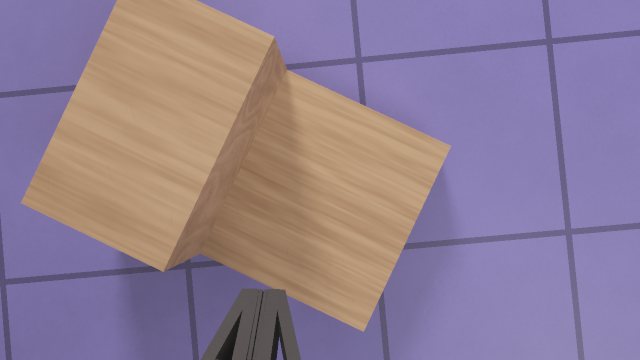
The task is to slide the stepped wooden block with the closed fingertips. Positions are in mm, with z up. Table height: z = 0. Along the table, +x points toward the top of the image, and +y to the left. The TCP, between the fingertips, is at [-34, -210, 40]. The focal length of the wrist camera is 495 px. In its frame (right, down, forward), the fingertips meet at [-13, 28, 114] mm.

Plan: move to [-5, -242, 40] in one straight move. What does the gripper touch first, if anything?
Nothing

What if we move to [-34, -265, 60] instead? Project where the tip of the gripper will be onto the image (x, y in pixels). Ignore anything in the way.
[540, 327]

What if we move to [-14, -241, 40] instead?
[398, 215]
